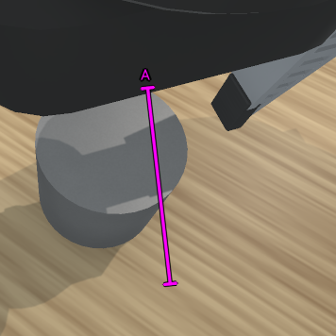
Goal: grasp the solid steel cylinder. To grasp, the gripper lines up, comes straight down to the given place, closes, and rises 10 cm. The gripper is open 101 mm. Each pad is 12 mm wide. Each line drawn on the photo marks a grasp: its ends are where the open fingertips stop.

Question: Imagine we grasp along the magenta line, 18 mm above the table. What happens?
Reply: It slips out of the fingers as they lift.
